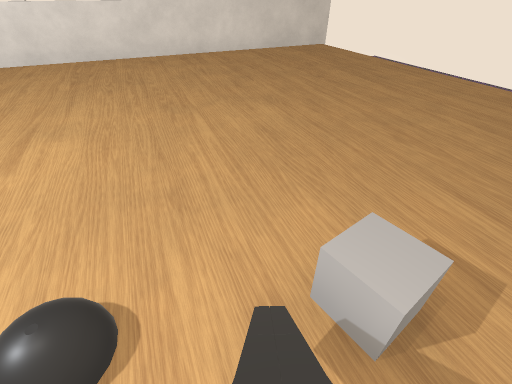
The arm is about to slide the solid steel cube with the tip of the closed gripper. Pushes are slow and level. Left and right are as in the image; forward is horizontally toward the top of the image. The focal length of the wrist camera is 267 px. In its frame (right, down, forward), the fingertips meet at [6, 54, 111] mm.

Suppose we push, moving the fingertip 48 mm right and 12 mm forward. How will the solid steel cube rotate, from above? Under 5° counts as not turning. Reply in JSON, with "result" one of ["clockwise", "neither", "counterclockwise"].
{"result": "counterclockwise"}

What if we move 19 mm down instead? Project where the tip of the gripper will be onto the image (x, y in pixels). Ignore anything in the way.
[268, 343]

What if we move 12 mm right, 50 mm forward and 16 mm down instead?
[285, 254]

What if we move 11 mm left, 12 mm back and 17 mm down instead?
[242, 372]
